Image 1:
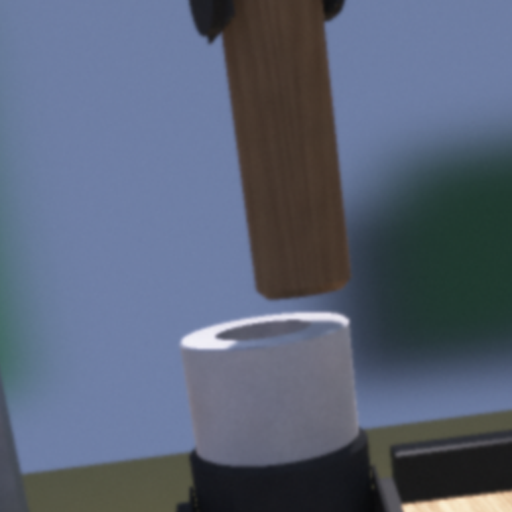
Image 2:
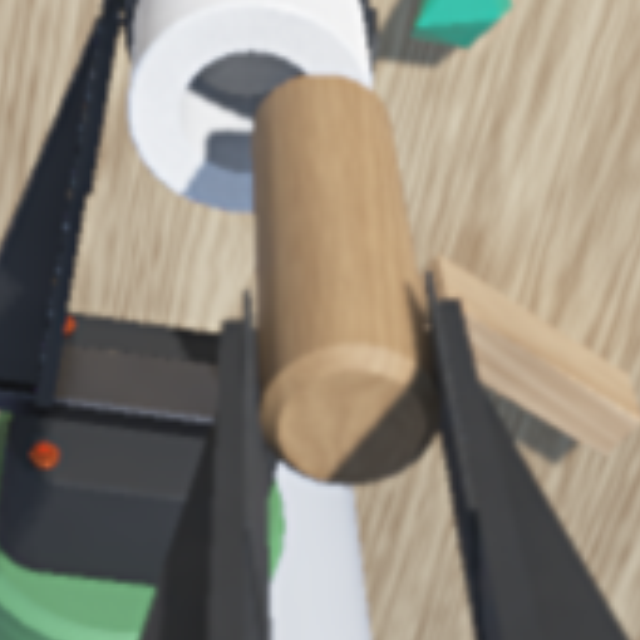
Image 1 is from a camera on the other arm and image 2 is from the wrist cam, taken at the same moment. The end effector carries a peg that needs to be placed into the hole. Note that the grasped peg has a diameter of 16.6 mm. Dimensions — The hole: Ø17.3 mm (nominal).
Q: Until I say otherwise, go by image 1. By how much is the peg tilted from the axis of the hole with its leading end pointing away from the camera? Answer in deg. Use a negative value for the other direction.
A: -3
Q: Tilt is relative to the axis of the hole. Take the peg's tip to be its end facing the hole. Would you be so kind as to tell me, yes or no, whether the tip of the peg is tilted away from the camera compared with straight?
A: No
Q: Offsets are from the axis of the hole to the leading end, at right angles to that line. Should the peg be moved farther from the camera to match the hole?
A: No
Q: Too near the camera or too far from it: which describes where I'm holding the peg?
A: Too far from it.
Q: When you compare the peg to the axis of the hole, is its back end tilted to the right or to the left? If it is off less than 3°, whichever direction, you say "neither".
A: neither
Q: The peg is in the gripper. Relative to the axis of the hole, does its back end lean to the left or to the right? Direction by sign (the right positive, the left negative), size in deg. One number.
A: -1
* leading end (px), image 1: (304, 293)
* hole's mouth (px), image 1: (263, 329)
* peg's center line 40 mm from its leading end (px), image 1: (274, 46)
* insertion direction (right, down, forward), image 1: [0.15, 0.94, 0.31]
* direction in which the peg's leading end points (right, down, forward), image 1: [0.15, 0.95, 0.27]
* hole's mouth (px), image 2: (250, 113)
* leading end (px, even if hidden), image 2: (320, 129)
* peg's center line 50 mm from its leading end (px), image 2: (347, 389)
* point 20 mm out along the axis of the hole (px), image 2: (253, 206)
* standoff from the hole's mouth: 5 mm
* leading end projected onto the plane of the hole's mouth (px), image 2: (318, 108)
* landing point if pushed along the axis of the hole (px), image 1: (307, 321)
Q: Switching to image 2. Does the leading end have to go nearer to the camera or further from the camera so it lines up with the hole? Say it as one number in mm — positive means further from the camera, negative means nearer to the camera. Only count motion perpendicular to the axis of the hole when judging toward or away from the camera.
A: 0
